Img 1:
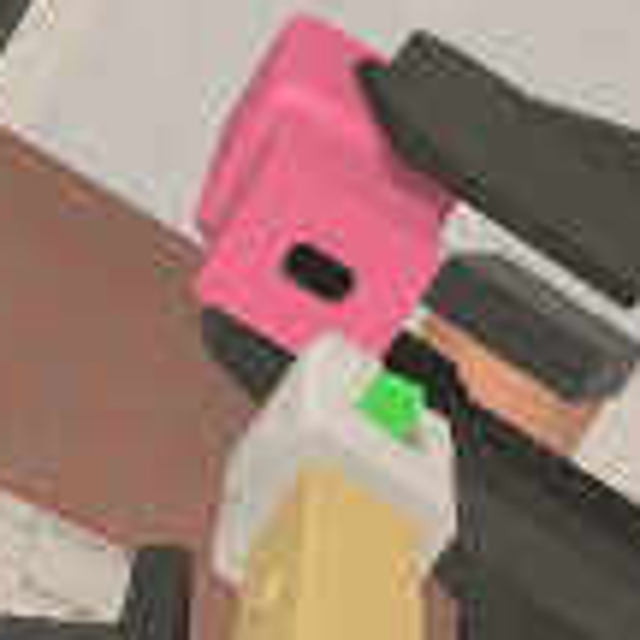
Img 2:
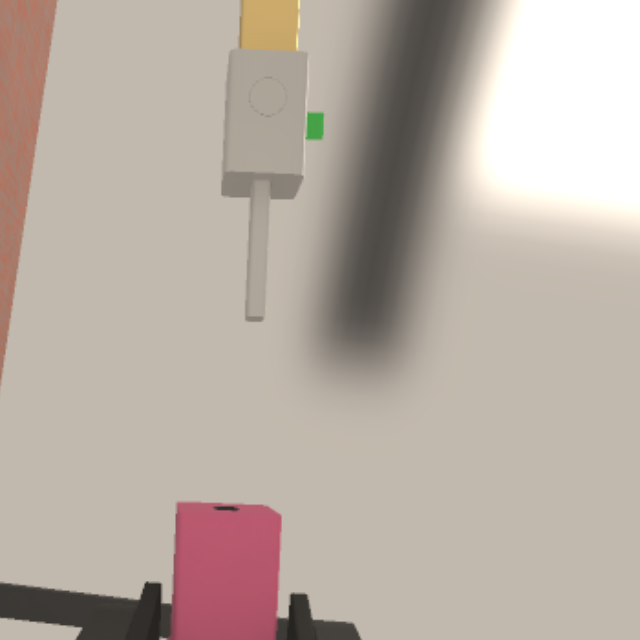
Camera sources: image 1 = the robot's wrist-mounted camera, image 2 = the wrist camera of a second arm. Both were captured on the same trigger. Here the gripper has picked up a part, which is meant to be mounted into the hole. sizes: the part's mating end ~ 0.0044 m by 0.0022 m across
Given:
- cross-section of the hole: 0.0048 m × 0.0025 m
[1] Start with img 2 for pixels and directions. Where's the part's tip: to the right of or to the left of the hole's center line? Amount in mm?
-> 2.3 mm right
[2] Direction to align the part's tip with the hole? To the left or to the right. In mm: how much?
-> 2.3 mm left
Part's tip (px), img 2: (254, 319)
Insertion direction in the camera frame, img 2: [-0.05, 1.00, 0.00]
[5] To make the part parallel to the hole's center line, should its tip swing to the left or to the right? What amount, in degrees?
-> 0°
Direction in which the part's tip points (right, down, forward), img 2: [-0.05, 1.00, 0.00]
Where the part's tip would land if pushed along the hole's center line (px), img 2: (245, 510)
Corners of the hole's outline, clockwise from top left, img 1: (297, 241), (357, 276), (338, 306), (279, 271)
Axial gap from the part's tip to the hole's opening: 22.3 mm
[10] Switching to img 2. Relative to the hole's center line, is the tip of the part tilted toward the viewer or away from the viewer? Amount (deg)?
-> 0°
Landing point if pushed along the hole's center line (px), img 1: (353, 258)
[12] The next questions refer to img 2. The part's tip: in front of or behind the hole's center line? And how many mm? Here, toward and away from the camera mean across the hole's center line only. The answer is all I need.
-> 1.3 mm in front
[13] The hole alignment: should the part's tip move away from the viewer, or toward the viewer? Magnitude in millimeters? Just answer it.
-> 1.3 mm away
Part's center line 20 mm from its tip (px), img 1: (338, 476)
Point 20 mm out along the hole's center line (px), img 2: (233, 339)
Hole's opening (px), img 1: (318, 273)
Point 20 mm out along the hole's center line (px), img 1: (307, 364)
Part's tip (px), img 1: (346, 359)
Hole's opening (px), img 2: (225, 508)
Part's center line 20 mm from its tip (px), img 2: (262, 147)
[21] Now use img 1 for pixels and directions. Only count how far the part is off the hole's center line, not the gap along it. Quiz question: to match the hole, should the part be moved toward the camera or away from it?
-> Away from it
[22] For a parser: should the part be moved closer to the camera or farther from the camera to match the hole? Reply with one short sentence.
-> It should be moved farther from the camera.
